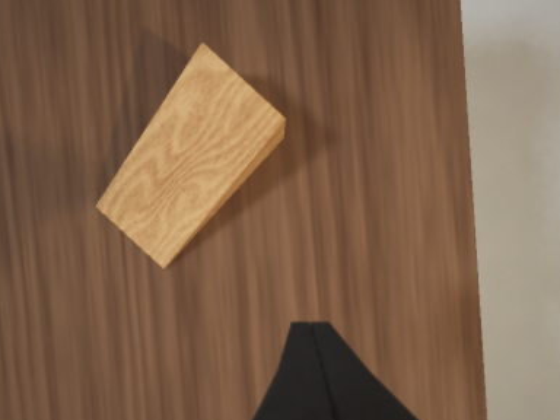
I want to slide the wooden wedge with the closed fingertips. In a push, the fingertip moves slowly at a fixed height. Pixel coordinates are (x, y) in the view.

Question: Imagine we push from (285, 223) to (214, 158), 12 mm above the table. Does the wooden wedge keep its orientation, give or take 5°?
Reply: Yes.
